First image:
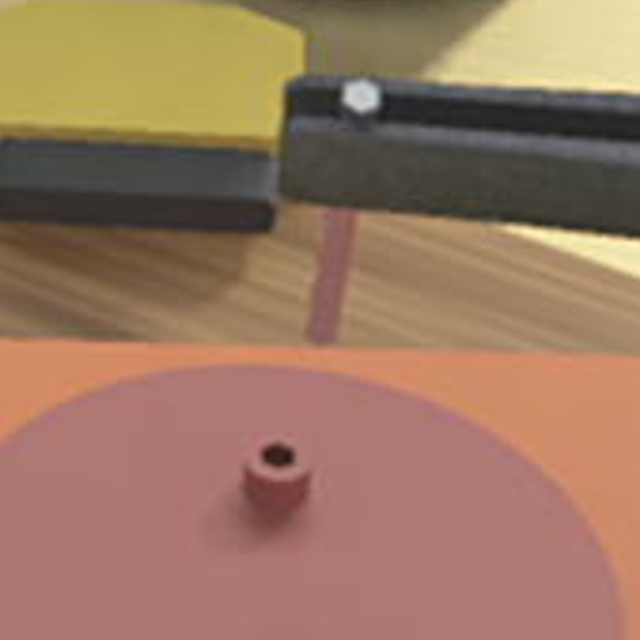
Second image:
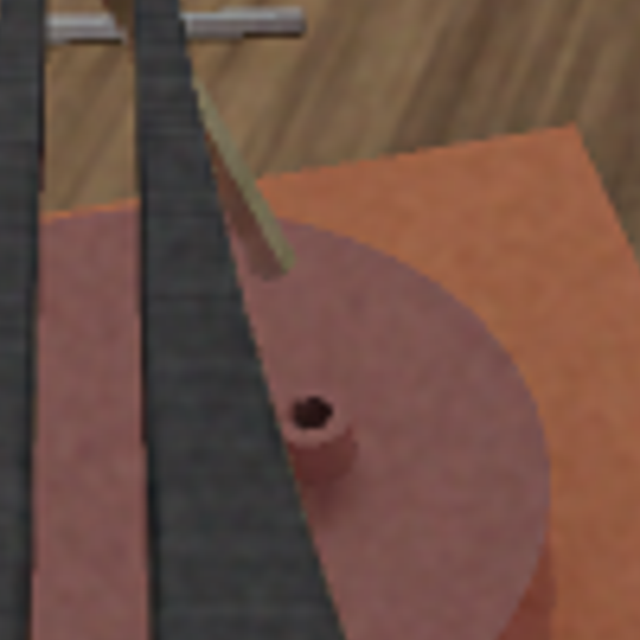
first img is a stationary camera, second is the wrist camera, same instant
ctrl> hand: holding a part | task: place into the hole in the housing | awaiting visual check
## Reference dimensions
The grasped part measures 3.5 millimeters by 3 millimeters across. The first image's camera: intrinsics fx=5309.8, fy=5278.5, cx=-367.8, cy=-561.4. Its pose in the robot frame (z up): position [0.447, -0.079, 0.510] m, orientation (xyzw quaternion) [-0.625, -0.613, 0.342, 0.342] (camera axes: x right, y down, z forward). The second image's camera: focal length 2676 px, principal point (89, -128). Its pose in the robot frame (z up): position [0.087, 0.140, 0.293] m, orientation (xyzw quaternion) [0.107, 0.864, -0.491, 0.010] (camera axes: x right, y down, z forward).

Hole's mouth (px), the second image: (309, 413)
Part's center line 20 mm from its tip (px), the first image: (339, 222)
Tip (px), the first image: (320, 333)
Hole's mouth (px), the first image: (278, 456)
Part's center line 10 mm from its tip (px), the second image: (223, 171)
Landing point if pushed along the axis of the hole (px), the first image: (309, 469)
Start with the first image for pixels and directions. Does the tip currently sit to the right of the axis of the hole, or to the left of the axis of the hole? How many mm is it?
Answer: Right, 3.1 mm
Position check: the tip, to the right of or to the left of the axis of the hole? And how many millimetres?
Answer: Right, 3.1 mm
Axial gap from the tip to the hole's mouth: 17.6 mm
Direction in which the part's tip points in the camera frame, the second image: [0.41, 0.75, 0.52]
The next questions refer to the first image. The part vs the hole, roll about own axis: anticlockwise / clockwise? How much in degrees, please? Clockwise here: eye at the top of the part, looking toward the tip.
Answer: Unclear from this view: somewhere between 19 deg clockwise and 14 deg anticlockwise. A closer look or another angle would help.
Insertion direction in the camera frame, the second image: [0.12, 0.85, 0.52]
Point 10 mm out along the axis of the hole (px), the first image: (284, 379)
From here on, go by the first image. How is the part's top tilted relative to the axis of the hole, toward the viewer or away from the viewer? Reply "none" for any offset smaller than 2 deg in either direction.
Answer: Toward
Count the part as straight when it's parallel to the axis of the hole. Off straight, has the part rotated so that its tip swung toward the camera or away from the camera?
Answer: Away from the camera
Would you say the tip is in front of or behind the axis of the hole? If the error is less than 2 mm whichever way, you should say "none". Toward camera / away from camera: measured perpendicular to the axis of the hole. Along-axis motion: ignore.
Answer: none
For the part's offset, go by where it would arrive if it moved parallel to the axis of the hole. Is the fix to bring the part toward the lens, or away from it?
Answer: Away from the lens, 1.4 mm.
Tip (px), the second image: (275, 266)
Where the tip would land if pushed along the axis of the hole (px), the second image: (294, 443)
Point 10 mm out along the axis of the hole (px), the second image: (299, 315)
